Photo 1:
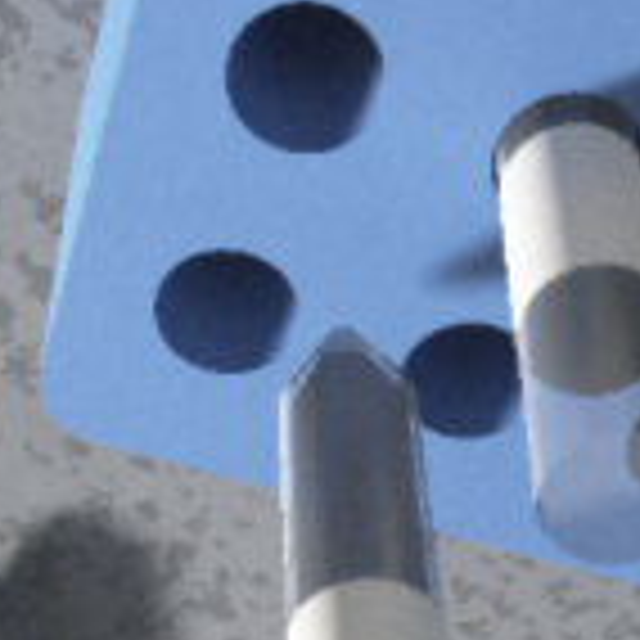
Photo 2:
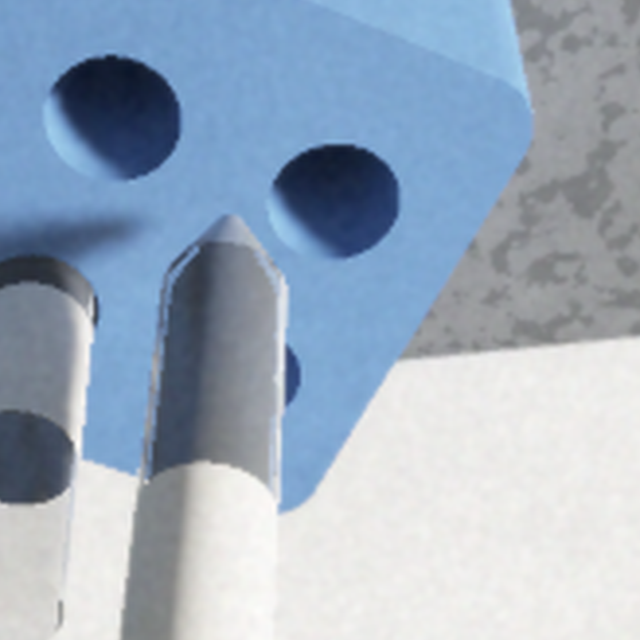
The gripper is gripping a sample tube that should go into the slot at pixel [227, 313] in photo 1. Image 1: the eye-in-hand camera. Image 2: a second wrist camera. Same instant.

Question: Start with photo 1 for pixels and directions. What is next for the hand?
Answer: Swing the sample tube's tail end 2° to the left and 2° further from the camera, pivoting on its tip. Move the sample tube 8.3 mm to the left and 0.7 mm further from the camera. Then guide it straight in.
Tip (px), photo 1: [342, 340]
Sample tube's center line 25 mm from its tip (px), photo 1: [361, 564]
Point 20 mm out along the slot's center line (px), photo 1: [217, 490]
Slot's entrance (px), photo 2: [334, 203]
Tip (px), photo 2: [229, 226]
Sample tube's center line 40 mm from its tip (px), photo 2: [198, 602]
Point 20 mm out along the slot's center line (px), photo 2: [343, 359]
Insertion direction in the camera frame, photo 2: [0.02, -0.76, 0.65]
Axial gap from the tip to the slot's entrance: 3.7 mm
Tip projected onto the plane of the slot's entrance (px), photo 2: [229, 200]
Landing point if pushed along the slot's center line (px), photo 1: [342, 309]
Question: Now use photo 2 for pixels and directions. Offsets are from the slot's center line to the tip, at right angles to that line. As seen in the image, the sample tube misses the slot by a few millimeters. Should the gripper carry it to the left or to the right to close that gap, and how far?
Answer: To the right, 8.3 mm
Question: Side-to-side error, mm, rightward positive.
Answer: -8.3 mm
